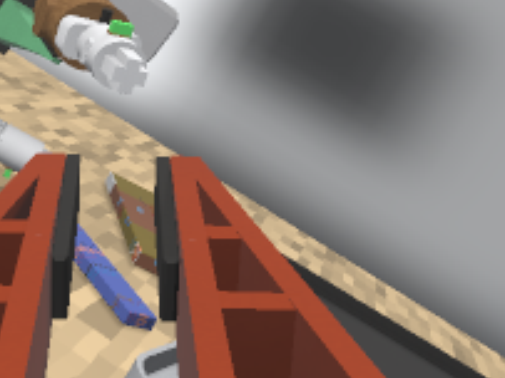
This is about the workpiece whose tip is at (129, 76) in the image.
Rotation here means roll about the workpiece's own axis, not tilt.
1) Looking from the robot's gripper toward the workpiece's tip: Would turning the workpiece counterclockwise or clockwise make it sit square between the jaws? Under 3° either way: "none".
counterclockwise
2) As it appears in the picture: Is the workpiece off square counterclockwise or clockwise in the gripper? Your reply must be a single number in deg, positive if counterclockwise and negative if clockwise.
+17
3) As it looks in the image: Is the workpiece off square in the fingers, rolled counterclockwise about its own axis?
yes
